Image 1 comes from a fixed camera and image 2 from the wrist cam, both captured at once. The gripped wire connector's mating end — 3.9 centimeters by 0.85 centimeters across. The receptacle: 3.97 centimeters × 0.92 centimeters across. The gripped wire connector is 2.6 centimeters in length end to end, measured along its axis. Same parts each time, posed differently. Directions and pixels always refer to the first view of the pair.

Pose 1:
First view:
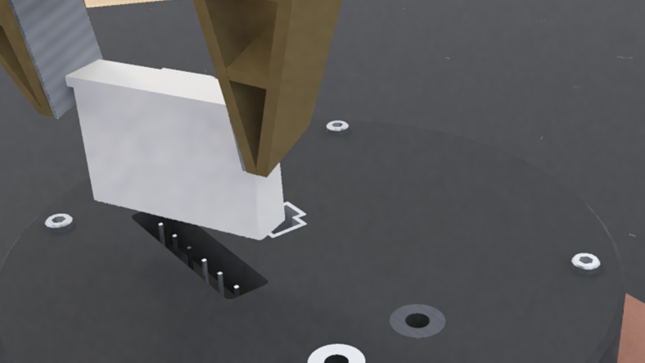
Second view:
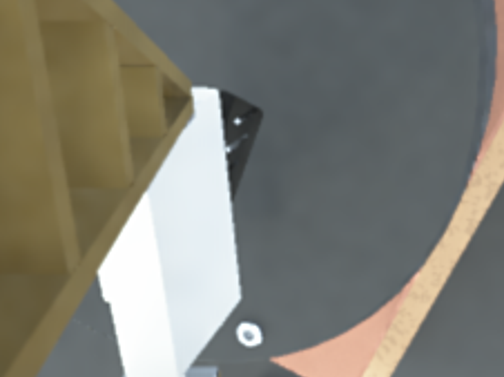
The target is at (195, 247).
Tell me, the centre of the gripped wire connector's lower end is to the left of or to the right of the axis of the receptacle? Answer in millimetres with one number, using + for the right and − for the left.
-1.0
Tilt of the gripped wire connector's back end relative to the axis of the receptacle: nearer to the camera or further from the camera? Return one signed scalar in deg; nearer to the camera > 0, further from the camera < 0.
-1
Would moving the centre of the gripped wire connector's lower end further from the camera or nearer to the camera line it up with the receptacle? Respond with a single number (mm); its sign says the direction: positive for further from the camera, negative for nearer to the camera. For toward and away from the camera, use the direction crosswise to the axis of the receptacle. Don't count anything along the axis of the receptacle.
6.5
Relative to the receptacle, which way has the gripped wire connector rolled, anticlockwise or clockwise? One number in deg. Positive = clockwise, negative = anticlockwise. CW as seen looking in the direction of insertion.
-24
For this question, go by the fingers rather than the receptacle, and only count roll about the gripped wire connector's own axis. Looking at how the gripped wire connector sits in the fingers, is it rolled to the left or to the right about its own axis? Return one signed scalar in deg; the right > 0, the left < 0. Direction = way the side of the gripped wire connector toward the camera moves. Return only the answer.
0

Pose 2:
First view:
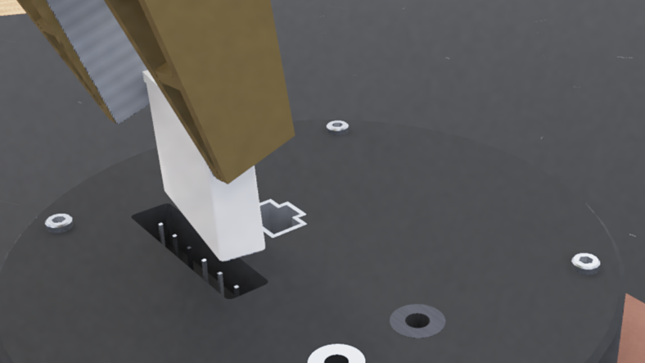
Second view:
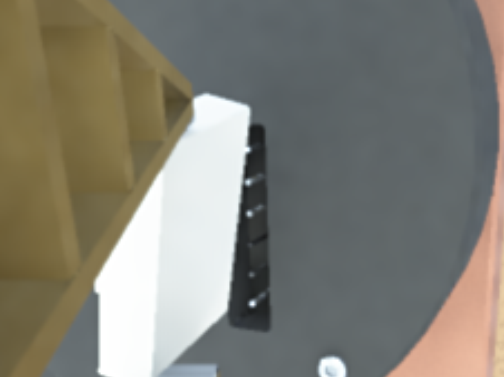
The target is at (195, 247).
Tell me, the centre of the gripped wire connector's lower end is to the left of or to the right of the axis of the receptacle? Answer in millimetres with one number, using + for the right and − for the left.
3.5
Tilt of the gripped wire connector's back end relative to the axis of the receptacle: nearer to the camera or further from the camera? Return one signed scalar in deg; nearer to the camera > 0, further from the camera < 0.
-6
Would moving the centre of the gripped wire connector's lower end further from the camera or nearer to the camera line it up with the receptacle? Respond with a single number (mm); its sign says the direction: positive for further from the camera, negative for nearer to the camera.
4.8
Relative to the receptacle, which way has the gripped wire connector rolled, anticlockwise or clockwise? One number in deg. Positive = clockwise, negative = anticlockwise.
13
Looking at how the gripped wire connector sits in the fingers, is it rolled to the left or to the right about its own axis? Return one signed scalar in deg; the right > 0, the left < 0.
-11

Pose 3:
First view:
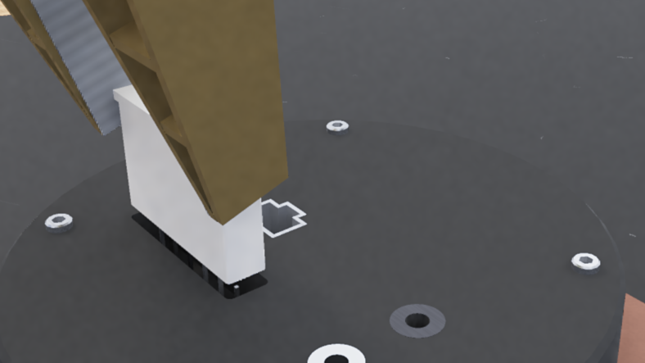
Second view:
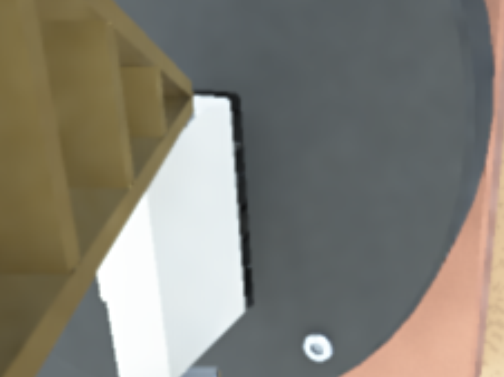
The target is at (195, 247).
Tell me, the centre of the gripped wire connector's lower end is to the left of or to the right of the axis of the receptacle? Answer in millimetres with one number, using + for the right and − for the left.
0.0
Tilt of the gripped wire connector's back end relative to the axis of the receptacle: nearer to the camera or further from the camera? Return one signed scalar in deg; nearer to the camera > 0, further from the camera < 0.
0
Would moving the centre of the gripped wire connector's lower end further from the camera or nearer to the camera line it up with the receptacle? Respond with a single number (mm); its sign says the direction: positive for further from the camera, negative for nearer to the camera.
0.0
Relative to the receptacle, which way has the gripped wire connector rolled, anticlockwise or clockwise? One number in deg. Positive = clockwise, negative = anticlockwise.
0
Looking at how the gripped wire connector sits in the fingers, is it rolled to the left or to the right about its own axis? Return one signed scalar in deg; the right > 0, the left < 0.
0

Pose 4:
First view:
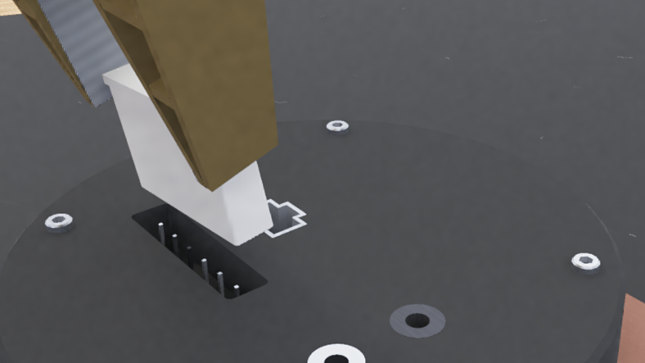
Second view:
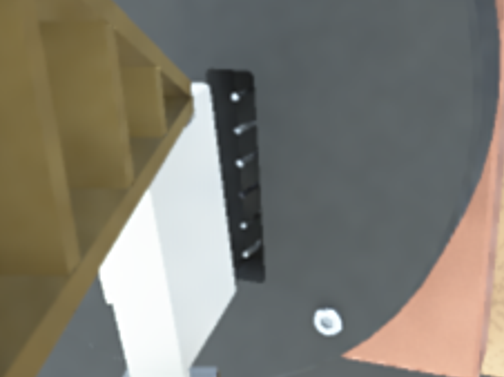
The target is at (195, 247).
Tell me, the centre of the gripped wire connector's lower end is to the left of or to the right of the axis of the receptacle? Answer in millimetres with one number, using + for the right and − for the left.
2.3
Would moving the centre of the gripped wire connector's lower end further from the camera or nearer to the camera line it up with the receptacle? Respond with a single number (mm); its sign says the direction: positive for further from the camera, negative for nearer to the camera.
-1.3
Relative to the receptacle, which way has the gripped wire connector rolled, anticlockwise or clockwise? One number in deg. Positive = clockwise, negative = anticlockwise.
0
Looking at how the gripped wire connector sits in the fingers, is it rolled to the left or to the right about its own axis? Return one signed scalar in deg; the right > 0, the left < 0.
0
